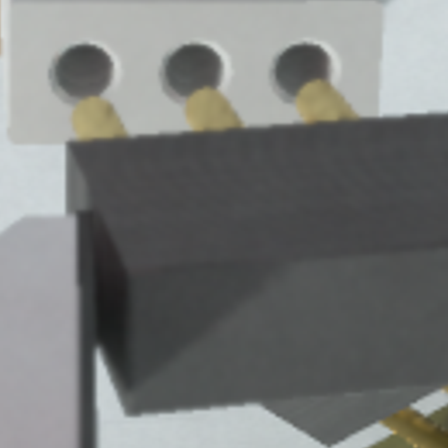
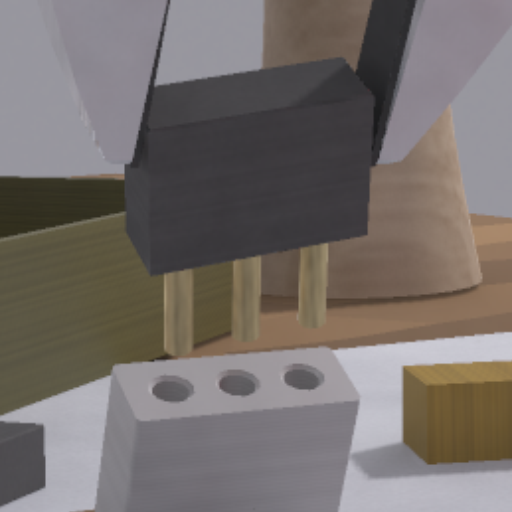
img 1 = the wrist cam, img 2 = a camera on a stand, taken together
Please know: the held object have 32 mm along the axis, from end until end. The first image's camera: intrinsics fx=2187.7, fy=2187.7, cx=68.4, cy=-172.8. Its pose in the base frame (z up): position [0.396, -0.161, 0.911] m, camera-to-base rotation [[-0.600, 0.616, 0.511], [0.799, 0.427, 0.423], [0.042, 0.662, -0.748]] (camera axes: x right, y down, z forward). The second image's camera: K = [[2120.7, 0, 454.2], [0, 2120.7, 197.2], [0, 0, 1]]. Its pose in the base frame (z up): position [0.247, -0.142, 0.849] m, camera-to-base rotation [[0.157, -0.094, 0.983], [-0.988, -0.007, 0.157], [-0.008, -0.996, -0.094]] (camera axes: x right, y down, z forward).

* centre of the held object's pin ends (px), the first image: (206, 109)
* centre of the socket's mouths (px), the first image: (195, 73)
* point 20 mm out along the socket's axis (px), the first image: (230, 192)
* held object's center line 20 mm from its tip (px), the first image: (287, 233)
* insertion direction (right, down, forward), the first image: [-0.06, -0.27, 0.96]
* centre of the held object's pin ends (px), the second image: (245, 334)
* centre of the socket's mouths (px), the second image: (237, 382)
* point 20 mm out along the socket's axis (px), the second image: (261, 234)
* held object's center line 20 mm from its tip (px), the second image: (248, 185)
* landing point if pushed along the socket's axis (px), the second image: (237, 382)
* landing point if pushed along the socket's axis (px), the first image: (195, 72)

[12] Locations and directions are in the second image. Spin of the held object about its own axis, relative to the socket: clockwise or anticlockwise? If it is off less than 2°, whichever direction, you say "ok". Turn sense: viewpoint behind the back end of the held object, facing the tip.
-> ok

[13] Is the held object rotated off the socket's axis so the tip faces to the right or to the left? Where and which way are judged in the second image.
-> right

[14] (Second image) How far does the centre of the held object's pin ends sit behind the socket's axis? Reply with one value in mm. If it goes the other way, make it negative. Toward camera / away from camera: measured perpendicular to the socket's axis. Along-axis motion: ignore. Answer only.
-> 0

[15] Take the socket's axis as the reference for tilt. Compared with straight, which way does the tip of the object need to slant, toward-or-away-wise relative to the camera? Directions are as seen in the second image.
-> Toward the camera

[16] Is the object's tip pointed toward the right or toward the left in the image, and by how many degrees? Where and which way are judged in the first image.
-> Toward the left, 7.4°

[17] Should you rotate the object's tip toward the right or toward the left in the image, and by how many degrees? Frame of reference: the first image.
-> Toward the right, 7.4°
